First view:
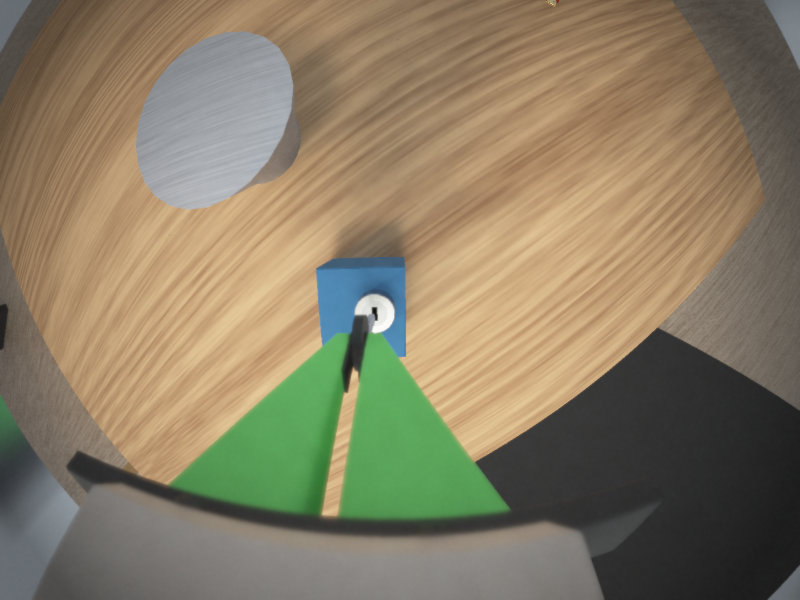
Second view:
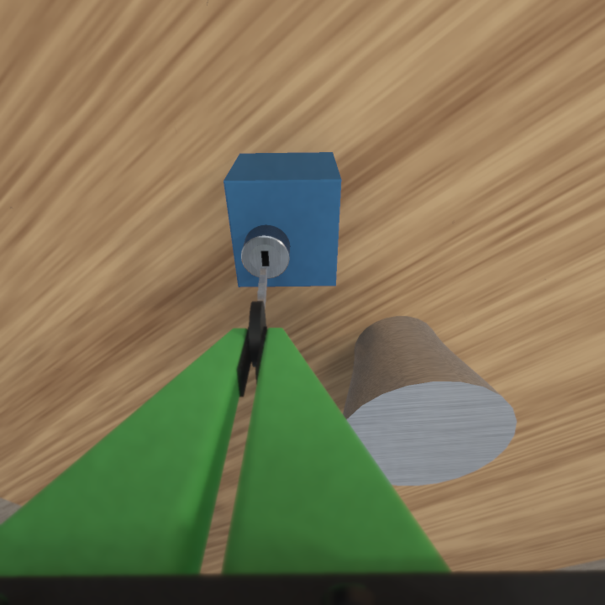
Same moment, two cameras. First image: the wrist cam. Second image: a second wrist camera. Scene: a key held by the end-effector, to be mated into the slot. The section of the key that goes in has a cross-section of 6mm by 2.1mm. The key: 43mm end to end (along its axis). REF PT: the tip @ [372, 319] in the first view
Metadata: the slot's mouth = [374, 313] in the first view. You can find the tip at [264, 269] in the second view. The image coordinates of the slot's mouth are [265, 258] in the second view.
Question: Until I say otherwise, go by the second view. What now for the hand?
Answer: Swing the key's back end 3° to the left and 4° nearer to the camera, pivoting on its tip. Then slide it straight in.

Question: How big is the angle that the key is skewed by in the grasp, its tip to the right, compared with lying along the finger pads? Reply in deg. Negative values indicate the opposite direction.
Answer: -2

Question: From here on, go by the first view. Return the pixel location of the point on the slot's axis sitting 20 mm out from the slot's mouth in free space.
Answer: [370, 327]

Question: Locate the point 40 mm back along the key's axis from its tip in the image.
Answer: [358, 349]

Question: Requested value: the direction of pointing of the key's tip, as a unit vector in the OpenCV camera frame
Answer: [0.03, -0.20, 0.98]

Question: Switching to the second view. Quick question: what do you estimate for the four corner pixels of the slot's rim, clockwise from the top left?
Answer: [260, 250], [268, 250], [269, 266], [262, 266]

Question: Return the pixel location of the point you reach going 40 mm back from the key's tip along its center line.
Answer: [257, 350]

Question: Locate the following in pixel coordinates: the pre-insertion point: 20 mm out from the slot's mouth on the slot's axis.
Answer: [260, 286]

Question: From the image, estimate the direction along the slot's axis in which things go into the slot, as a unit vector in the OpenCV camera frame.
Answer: [0.00, -0.58, 0.82]

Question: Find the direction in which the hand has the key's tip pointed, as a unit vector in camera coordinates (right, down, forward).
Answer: [-0.04, -0.63, 0.77]

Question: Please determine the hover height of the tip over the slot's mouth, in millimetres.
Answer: 8.7 mm

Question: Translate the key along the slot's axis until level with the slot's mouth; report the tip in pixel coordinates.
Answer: [265, 258]

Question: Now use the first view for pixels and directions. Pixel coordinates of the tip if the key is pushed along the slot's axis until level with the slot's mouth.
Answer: [374, 313]

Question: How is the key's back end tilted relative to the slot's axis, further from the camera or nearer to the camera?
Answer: nearer

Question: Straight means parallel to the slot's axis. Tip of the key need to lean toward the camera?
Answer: Yes

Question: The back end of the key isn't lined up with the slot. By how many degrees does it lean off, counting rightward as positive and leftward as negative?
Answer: -3°
